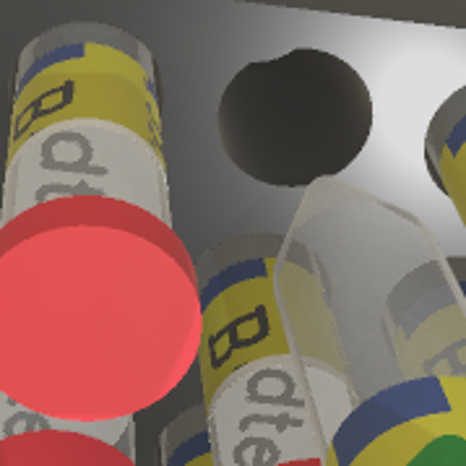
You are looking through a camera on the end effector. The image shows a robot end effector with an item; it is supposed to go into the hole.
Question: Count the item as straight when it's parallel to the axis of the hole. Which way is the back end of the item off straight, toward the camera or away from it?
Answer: Away from the camera, by 2°.

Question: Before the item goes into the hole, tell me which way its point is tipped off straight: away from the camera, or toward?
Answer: Toward

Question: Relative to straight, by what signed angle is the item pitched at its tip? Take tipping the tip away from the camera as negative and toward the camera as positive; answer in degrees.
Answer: +2°

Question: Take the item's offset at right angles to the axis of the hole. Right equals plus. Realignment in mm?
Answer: -0.8 mm

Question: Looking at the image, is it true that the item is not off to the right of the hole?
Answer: No

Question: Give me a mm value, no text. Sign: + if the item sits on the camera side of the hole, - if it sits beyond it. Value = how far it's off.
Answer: -1.2

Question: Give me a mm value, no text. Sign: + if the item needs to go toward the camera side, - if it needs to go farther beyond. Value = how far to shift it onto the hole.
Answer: 1.2
